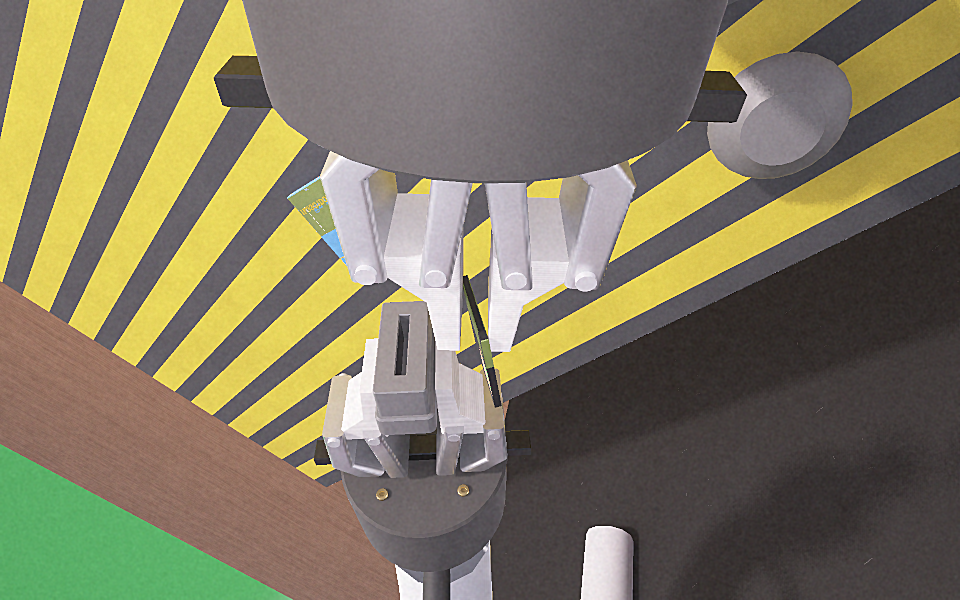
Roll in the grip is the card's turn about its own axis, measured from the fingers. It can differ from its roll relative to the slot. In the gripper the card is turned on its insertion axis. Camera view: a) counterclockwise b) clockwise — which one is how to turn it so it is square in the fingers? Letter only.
b

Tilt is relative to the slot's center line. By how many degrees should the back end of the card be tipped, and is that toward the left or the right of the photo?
6.8°, toward the right.

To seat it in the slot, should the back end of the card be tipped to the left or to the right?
right

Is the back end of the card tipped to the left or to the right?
left

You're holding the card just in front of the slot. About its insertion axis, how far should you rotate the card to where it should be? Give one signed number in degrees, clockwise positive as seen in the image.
+11.0°

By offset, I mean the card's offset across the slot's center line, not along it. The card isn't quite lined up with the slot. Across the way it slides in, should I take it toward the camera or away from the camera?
away

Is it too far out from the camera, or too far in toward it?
Too far in toward the camera, 20.0 mm.

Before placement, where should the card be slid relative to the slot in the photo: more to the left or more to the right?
It should be slid more to the left.

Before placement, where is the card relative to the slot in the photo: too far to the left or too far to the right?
It's too far to the right.

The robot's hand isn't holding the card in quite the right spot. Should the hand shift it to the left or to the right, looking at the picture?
It should shift it to the left.
